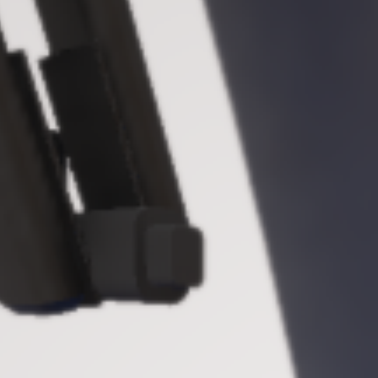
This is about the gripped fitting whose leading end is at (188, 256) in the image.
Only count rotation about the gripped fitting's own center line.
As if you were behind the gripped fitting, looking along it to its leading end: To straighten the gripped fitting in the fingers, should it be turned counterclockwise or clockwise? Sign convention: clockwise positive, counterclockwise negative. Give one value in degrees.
17
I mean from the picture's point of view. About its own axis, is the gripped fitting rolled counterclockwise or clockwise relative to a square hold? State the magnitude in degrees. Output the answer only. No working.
Clockwise, 17°
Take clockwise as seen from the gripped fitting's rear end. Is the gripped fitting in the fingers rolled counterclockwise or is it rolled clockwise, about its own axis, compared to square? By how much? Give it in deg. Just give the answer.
Counterclockwise, 17°
